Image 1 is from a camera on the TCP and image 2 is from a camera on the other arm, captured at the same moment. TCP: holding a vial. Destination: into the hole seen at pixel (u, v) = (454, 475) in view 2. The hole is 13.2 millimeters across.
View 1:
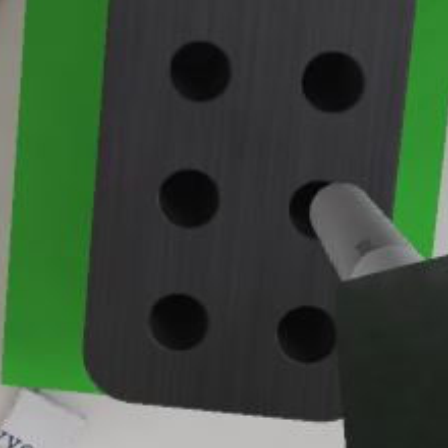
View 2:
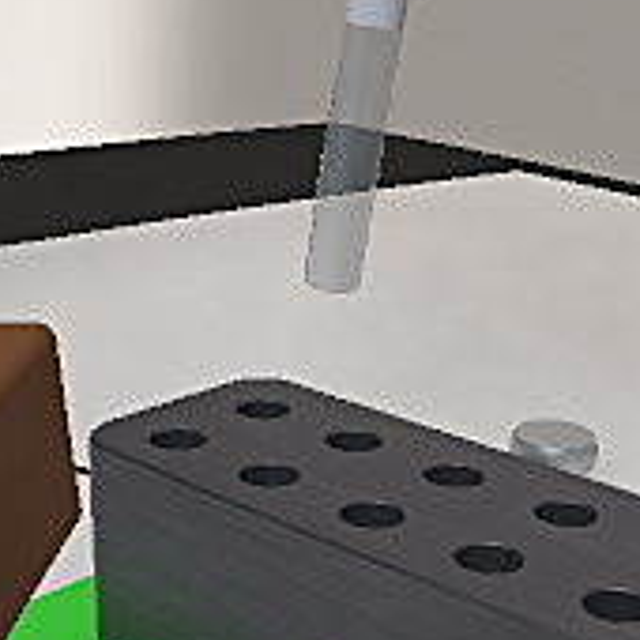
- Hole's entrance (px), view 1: [200, 72]
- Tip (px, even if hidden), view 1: [341, 212]
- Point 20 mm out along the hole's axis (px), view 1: [203, 88]
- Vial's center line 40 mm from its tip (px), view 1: [377, 264]
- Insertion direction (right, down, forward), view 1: [0.08, -0.12, 0.99]
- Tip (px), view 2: [331, 285]
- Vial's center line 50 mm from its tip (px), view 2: [371, 40]
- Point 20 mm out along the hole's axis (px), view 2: [461, 389]
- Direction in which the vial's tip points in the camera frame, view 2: [-0.19, 0.93, 0.32]
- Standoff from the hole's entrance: 43.8 mm
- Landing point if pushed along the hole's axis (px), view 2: [322, 486]
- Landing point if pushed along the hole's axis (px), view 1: [309, 155]
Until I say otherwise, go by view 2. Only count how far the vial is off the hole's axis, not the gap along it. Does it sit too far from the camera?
No.
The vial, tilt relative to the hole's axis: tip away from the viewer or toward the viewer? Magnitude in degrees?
Away, 2°
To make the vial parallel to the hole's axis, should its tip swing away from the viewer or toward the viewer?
Toward
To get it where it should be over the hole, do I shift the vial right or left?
right
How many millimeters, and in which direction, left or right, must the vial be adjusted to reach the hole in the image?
28.2 mm, right
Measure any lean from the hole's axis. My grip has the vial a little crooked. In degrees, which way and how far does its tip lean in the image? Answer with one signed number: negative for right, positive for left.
5°
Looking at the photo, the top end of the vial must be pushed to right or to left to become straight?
left
